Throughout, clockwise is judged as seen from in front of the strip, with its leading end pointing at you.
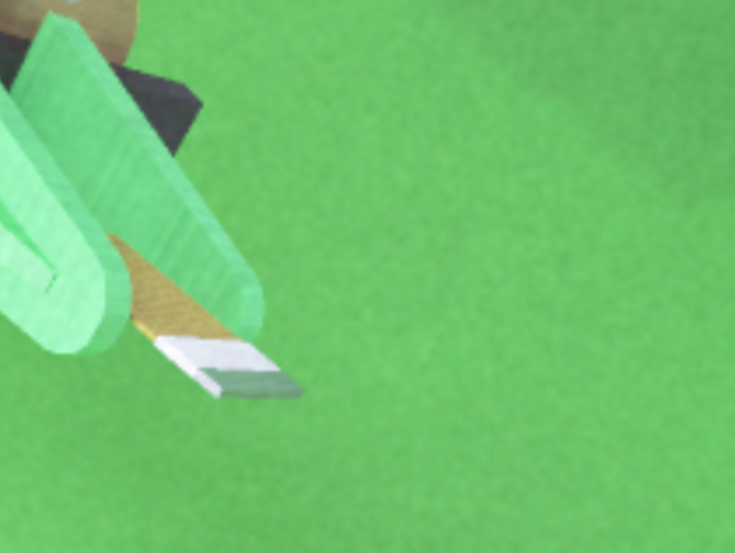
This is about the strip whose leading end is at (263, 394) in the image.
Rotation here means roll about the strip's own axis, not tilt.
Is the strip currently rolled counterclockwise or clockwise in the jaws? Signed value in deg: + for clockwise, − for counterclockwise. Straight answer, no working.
4
